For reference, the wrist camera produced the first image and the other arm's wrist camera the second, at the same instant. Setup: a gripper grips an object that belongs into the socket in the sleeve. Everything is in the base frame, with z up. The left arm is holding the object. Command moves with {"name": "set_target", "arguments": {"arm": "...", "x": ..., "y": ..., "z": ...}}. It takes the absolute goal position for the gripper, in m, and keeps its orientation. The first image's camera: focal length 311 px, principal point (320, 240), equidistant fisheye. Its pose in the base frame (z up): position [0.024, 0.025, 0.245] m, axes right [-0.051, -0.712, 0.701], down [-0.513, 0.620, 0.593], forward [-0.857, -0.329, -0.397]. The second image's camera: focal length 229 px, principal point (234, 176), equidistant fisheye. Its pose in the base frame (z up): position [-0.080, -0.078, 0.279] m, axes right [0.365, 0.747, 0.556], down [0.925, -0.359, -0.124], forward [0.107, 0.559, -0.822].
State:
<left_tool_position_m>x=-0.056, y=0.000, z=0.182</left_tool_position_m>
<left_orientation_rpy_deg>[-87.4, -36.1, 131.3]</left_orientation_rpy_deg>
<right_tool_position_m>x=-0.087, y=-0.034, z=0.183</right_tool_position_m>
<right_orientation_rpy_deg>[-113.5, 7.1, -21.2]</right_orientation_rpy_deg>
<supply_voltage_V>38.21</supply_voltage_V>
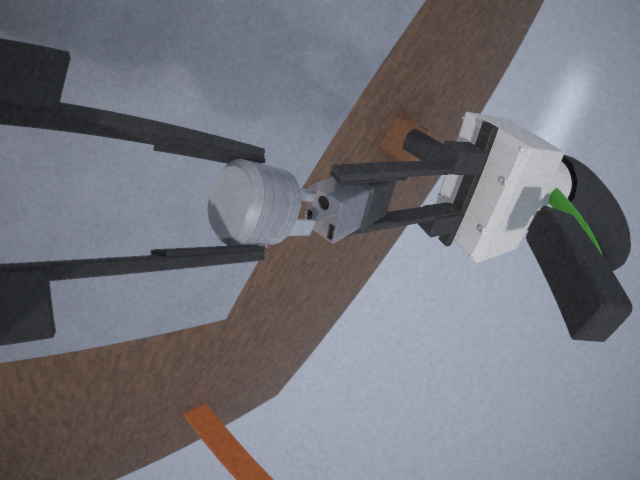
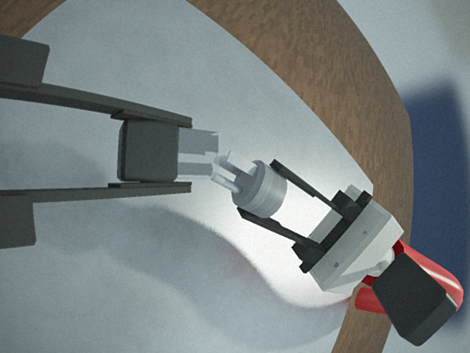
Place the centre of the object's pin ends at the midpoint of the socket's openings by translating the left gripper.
{"name": "set_target", "arguments": {"arm": "left", "x": -0.061, "y": -0.005, "z": 0.186}}
